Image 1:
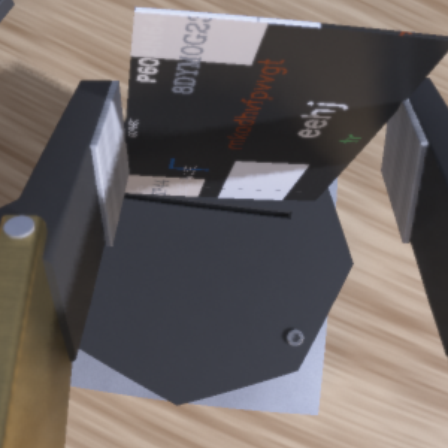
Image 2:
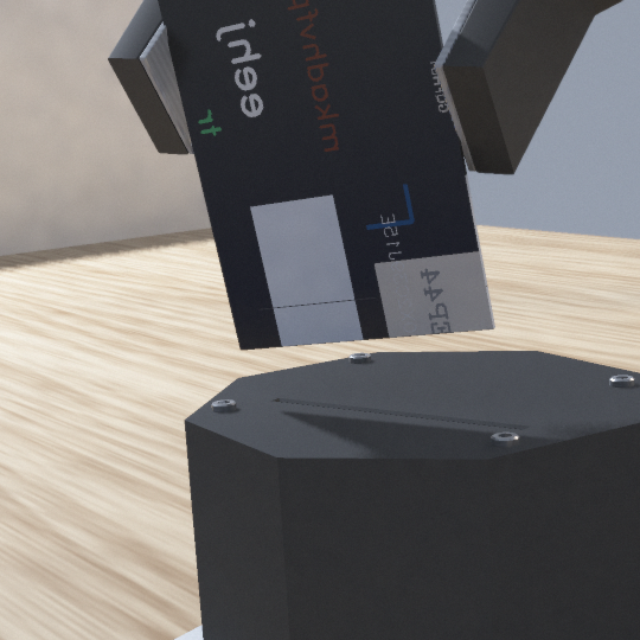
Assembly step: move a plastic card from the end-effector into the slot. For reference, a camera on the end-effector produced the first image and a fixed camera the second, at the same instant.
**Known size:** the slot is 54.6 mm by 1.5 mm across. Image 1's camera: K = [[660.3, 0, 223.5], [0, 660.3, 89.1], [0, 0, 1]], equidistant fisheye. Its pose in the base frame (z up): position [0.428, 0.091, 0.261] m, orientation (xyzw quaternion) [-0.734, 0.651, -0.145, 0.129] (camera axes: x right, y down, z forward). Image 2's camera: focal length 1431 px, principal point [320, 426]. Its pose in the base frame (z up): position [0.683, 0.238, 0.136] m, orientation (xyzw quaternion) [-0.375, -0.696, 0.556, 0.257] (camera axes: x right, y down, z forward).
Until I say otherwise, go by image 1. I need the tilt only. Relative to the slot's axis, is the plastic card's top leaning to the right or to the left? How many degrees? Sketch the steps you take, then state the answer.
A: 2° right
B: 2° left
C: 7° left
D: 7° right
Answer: Leading end at [220, 196]
50 mm back along its center line: [259, 119]
If it were straight, that would be at [230, 140]
The difference has a component of 29.4 px to the right
At about 4.92 px/mm, that's 29.4 / 4.92 = 6.0 mm
Its top leans asin(6.0 / 50) = 7° that way, so its leading end points to the left
Answer: D
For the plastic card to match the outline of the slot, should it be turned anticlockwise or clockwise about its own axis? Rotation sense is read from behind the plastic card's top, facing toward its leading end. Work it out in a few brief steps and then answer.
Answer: Across its leading end, its midline runs from [126, 191] to [310, 199]
Matched to the slot, that would run from [127, 181] to [310, 209]
So it's rolled about 6° anticlockwise
Answer: Clockwise
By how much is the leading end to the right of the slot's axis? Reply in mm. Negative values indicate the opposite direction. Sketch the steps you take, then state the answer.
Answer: Leading end at [220, 196], slot at [197, 204]
Gap along the axis ≈ 13.3 mm
Pushed straight in, it lands at [218, 206]
Its miss has a component of 21.5 px to the right
Scale that way ≈ 3.42 px/mm
Offset = 21.5 / 3.42 = 6.3 mm
Answer: 6.3
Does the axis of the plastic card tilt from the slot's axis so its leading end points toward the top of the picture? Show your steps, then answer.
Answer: Leading end at [220, 196]
50 mm back along its center line: [259, 119]
If it were straight, that would be at [230, 140]
The difference has a component of 22.6 px toward the top of the picture
At about 4.68 px/mm, that's 22.6 / 4.68 = 4.8 mm
Its top leans asin(4.8 / 50) = 6° that way, so its leading end points toward the bottom of the picture
Answer: No
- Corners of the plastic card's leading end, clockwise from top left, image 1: [126, 189], [310, 198], [310, 201], [126, 193]
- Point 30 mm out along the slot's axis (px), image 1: [197, 178]
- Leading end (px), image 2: [361, 340]
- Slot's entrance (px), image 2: [393, 412]
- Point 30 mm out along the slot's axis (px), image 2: [385, 251]
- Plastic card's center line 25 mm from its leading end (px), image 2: [333, 207]
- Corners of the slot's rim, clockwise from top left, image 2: [278, 400], [283, 399], [522, 426], [518, 428]
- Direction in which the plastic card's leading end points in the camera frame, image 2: [0.21, 0.94, 0.27]
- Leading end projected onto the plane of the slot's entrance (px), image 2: [365, 409]
